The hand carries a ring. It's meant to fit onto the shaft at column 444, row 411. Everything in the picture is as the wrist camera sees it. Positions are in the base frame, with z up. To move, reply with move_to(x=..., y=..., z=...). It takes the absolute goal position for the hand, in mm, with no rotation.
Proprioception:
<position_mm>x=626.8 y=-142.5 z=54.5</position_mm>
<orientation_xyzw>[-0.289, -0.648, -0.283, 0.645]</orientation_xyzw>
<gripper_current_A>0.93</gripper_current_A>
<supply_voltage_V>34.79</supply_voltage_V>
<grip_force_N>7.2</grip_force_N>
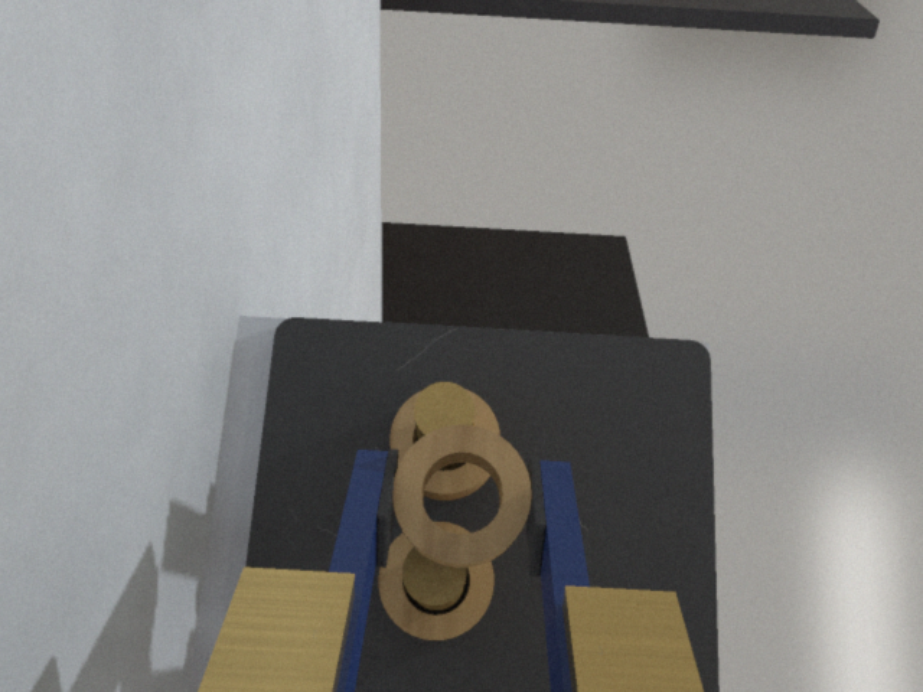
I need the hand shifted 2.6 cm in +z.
move_to(x=626.8, y=-142.5, z=80.5)
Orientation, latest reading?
[-0.289, -0.648, -0.283, 0.645]
